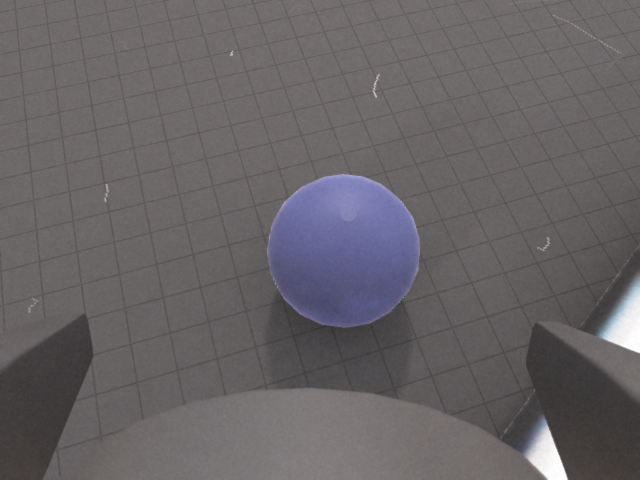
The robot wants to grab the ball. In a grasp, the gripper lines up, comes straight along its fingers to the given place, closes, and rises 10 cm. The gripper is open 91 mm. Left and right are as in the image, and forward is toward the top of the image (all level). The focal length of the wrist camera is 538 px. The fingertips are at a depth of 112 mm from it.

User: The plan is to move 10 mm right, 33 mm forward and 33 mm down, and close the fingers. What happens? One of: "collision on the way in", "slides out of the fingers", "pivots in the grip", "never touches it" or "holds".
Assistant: holds

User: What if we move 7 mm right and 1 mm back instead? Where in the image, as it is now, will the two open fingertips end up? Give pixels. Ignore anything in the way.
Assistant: (124, 341) and (565, 349)

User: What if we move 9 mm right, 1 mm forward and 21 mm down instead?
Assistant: (159, 354) and (533, 361)
